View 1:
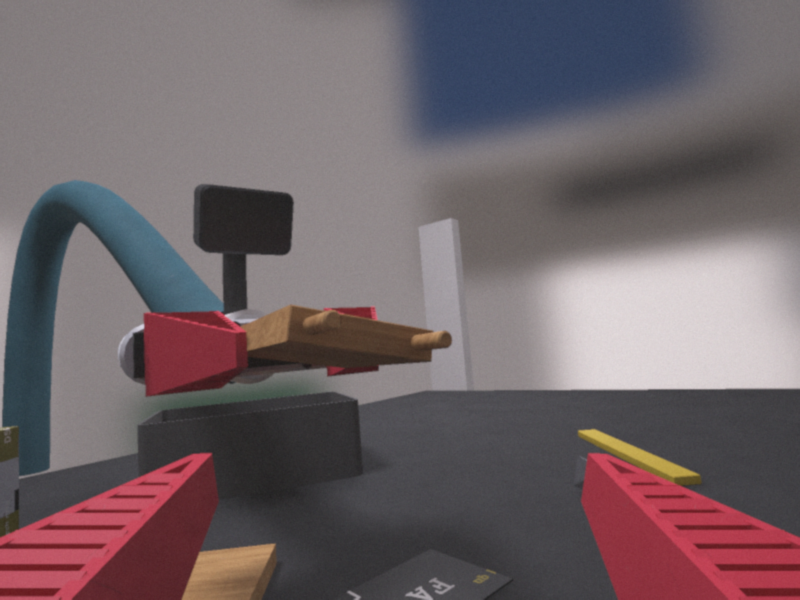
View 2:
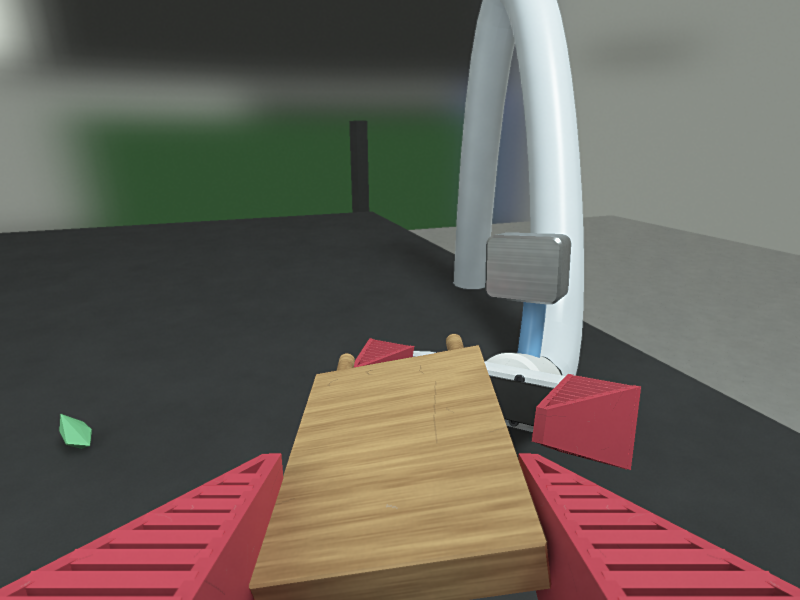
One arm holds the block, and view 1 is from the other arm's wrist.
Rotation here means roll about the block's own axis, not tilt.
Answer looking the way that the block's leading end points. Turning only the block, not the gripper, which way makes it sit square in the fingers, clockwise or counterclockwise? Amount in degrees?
Clockwise, 11°
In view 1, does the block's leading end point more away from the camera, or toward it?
Toward
